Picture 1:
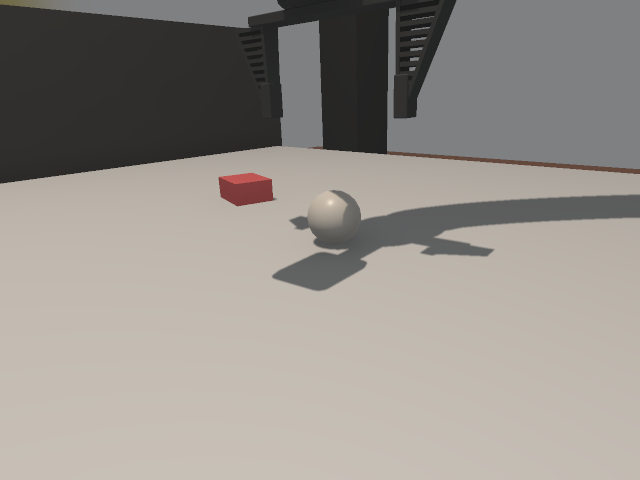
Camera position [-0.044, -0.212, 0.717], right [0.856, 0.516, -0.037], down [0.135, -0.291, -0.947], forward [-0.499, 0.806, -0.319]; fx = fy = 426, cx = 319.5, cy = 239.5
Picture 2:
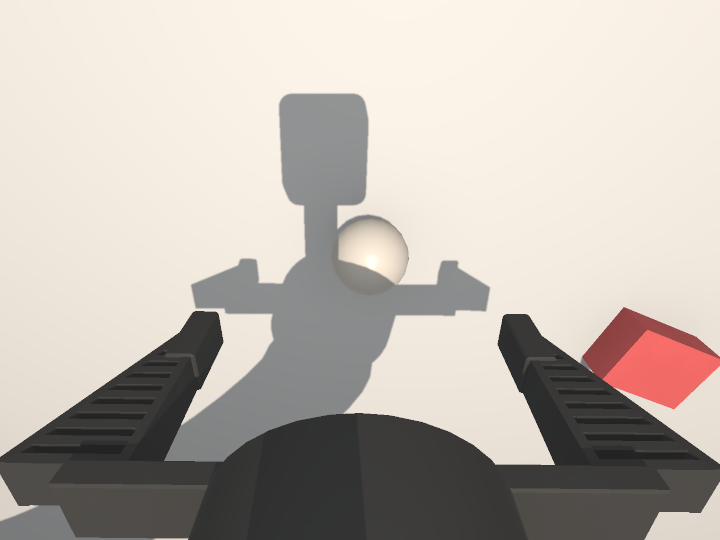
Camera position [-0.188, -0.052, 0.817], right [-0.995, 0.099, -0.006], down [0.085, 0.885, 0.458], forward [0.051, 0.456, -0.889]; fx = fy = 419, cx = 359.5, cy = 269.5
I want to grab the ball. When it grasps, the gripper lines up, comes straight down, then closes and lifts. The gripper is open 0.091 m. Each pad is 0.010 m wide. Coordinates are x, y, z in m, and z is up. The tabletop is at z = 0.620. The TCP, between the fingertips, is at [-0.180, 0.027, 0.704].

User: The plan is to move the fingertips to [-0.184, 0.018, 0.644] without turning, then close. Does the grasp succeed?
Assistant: No

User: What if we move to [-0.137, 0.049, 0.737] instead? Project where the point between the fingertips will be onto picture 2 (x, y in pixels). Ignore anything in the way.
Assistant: [219, 471]

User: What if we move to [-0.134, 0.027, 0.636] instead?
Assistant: [266, 252]
